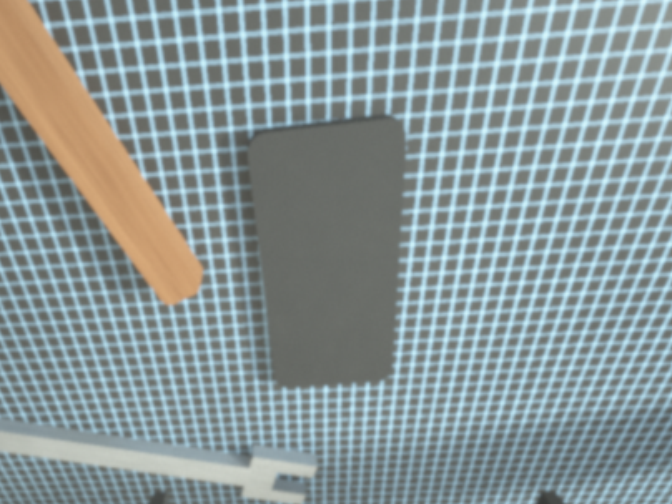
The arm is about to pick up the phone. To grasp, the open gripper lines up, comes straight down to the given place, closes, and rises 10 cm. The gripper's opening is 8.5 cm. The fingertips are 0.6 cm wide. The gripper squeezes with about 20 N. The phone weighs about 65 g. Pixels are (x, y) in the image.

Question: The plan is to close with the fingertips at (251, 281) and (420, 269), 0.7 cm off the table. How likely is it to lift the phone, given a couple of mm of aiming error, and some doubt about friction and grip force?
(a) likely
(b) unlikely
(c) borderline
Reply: c
